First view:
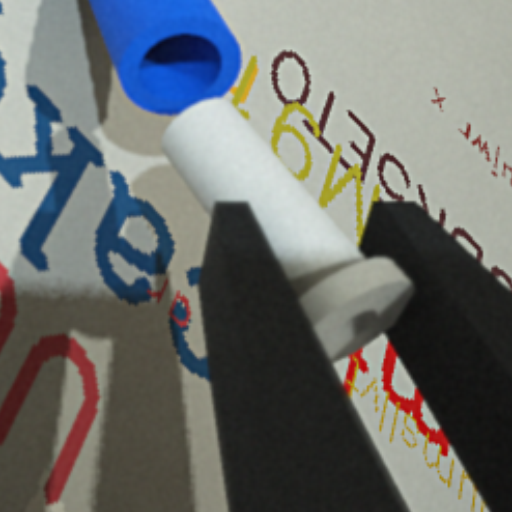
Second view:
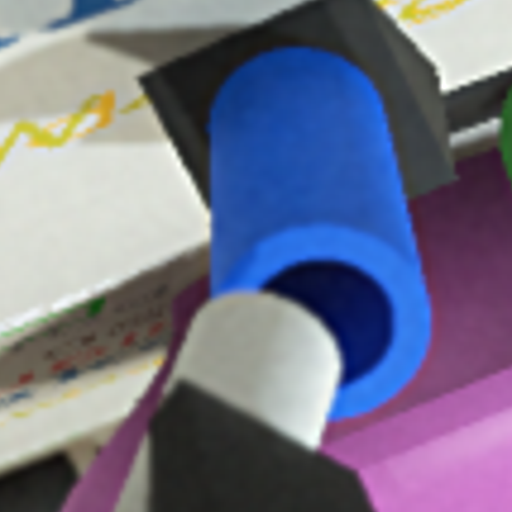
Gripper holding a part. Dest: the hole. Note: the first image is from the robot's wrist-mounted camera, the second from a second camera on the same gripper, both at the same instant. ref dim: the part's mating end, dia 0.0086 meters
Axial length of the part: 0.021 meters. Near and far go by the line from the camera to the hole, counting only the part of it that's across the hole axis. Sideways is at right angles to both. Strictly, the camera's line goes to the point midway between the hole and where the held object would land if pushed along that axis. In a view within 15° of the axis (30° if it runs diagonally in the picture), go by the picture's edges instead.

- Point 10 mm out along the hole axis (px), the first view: (213, 134)
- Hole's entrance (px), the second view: (321, 324)
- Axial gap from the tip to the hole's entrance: 5.1 mm
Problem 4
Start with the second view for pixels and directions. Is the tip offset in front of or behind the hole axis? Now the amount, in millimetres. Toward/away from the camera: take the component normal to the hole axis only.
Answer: In front, 1.7 mm
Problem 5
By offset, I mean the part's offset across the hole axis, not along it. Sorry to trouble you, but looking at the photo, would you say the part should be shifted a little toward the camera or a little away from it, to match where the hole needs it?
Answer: away
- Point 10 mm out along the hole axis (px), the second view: (333, 425)
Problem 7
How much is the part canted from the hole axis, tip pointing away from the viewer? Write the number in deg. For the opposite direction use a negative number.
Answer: -9.8
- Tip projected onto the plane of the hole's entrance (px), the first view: (181, 96)
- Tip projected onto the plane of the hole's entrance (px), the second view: (260, 303)
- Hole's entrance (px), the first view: (180, 67)
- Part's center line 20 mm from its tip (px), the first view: (346, 317)
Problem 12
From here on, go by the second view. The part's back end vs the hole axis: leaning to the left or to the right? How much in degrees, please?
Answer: Left, 17.2°
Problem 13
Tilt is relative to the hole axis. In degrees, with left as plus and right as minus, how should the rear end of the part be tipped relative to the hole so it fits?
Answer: -17.2°
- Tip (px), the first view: (197, 129)
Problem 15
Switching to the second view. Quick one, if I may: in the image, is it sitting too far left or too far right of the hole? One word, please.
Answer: left
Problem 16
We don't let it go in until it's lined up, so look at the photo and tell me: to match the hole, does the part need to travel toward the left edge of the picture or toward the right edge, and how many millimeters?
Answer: Toward the right edge, 3.5 mm
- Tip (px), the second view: (263, 352)
